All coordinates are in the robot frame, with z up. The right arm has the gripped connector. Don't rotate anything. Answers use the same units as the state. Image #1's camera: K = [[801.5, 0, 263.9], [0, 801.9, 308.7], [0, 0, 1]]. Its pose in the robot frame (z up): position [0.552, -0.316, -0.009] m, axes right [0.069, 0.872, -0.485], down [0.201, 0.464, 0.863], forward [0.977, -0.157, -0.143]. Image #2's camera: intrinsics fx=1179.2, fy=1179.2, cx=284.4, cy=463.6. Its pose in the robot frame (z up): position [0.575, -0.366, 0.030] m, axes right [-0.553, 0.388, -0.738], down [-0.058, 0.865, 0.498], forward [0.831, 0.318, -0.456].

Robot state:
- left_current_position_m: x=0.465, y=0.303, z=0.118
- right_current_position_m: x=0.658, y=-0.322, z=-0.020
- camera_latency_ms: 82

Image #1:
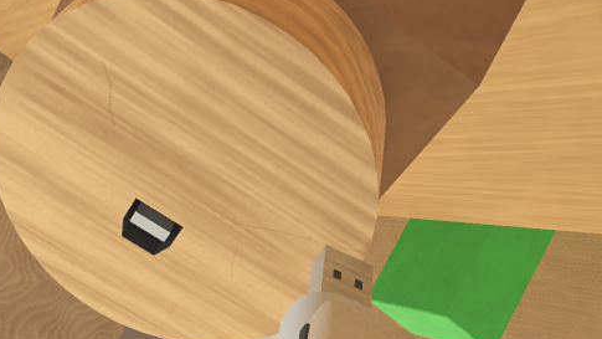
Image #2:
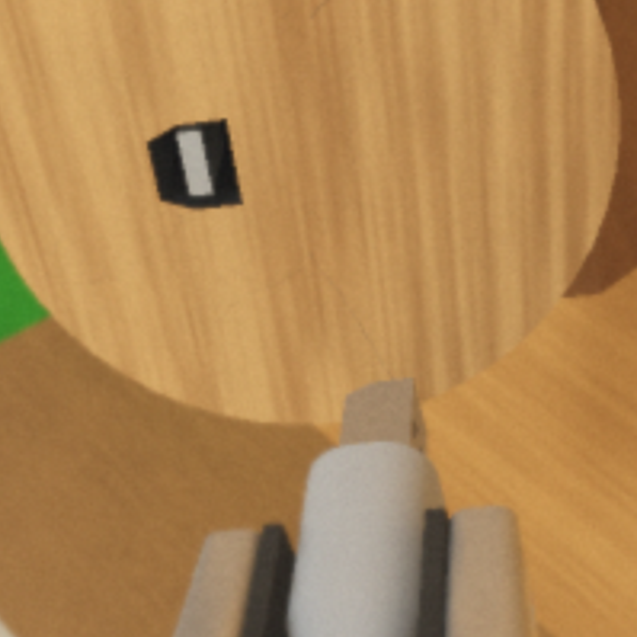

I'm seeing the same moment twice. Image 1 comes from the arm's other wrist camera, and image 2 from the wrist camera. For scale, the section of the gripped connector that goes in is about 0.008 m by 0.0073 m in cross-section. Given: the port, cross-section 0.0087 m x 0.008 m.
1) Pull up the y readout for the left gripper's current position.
0.303 m
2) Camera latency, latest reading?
82 ms
